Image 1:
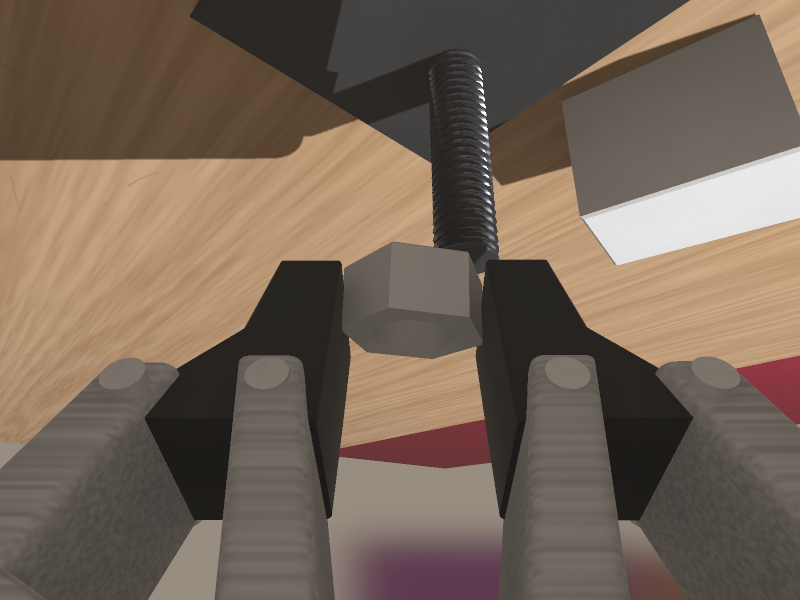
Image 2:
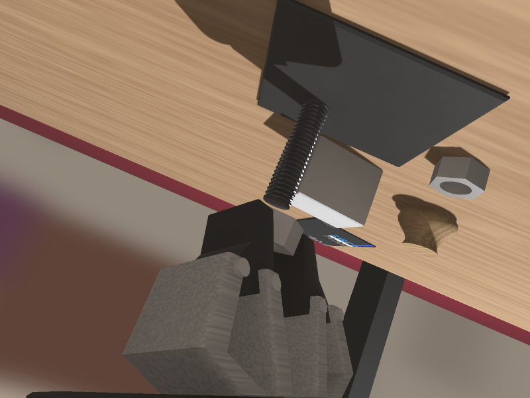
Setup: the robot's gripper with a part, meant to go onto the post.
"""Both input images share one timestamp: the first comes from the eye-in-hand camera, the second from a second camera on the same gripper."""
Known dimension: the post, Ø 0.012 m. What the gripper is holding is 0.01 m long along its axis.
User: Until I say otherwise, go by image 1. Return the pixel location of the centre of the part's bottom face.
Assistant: [415, 275]

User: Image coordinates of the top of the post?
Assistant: [466, 262]

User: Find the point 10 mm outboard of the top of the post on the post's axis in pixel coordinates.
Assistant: [469, 313]

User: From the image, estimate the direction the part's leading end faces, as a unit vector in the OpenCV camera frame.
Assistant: [0.04, -0.91, 0.41]

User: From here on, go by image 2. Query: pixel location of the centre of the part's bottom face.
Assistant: [275, 216]

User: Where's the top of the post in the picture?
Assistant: [275, 204]

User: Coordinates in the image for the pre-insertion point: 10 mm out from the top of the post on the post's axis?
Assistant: [266, 226]

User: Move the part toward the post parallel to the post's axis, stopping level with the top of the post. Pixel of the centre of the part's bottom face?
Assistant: [283, 197]

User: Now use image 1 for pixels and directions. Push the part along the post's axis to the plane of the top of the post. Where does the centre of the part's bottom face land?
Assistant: [414, 233]

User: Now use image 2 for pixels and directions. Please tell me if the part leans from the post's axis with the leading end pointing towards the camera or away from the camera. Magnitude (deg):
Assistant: away, 1.7°

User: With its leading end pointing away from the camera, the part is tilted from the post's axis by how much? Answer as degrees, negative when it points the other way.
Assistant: 1.7

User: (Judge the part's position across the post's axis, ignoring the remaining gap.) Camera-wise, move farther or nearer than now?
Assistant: Farther

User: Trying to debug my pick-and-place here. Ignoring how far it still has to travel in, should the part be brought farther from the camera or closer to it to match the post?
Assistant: Farther

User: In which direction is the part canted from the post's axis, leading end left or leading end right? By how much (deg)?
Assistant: right, 1.3°

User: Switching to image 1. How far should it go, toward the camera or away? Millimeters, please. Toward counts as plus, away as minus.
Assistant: -10.6 mm

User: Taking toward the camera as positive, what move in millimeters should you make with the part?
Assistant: -10.6 mm
